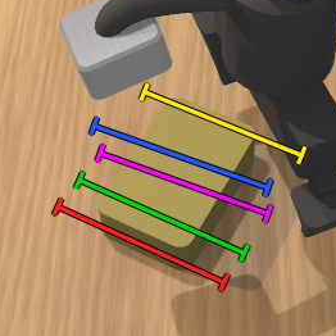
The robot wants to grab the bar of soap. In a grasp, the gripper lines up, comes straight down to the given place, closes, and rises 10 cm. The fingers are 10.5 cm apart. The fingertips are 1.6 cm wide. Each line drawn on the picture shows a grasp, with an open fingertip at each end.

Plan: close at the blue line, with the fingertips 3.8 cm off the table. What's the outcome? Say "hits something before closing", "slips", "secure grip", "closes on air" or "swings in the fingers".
closes on air
